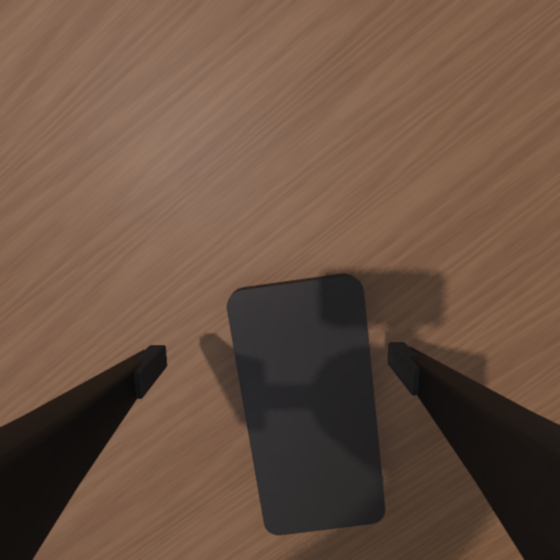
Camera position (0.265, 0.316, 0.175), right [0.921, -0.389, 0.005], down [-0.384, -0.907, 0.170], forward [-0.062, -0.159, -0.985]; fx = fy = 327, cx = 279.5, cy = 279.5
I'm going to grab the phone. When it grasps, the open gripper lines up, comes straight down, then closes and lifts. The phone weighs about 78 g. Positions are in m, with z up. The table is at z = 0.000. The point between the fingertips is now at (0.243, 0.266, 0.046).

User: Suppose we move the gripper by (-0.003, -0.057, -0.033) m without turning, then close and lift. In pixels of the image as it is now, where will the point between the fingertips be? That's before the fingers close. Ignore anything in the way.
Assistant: (313, 423)

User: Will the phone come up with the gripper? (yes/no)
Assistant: no

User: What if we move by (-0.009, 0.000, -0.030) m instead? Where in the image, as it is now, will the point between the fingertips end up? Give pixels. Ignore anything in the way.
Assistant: (260, 338)

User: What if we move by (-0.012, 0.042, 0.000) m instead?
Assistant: (208, 273)

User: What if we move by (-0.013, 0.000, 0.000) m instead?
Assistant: (249, 365)
